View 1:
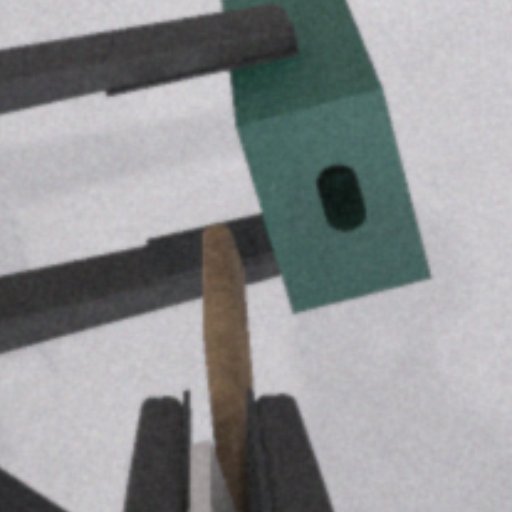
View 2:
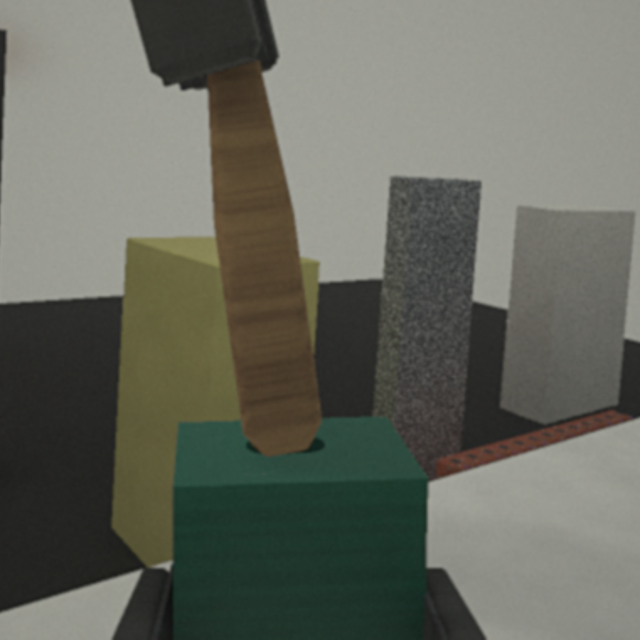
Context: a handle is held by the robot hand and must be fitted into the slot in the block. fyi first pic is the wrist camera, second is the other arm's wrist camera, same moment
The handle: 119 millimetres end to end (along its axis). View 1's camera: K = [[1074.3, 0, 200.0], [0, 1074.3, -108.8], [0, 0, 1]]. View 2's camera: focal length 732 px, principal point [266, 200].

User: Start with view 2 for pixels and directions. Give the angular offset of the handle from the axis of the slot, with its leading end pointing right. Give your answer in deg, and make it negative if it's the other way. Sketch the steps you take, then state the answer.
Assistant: Leading end at [285, 449]
50 mm back along its center line: [245, 154]
If it were straight, that would be at [288, 151]
The difference has a component of 43.0 px left
At about 6.12 px/mm, that's 43.0 / 6.12 = 7.0 mm
Its back end leans asin(7.0 / 50) = 8° that way, so its leading end points right
Answer: 8
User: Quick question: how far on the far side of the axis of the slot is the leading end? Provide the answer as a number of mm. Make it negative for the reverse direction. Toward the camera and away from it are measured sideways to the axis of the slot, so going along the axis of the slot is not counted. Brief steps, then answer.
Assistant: View 2: leading end at [285, 449], slot at [285, 444]
View 1: leading end at [222, 245], slot at [341, 198]
Let g be the gap along the axis, d the offset away from view 2's camera, and s the offset to the right in view 2
s ≈ 0.1 mm
In view 2 it looks -0.7 mm out along the axis: 0.92 g + 0.39 d = -0.7
In view 1 it looks -25.2 mm across the axis (right is positive): 0.99 d - 0.11 s = -25.2
Solving: g = 10.0 mm, d = -25.4 mm
Answer: -25.4
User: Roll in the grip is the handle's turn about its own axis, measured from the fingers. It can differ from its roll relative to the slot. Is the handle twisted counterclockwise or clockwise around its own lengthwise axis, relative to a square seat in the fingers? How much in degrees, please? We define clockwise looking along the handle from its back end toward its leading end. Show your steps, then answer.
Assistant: Across its leading end, its midline runs from [262, 453] to [308, 444]
Square in the fingers, that would run from [262, 450] to [309, 447]
So it's rolled about 18° counterclockwise
Answer: counterclockwise, 18°
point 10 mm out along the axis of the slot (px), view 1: [349, 226]
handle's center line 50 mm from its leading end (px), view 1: [230, 401]
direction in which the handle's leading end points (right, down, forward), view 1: [0.00, -0.15, 0.99]
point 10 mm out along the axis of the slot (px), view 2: [285, 396]
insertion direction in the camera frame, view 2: [-0.01, 1.00, 0.08]
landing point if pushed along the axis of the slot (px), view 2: [285, 505]
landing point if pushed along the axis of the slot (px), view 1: [220, 217]
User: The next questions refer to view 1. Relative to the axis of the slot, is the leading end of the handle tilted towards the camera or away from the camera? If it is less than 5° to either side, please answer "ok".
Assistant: away
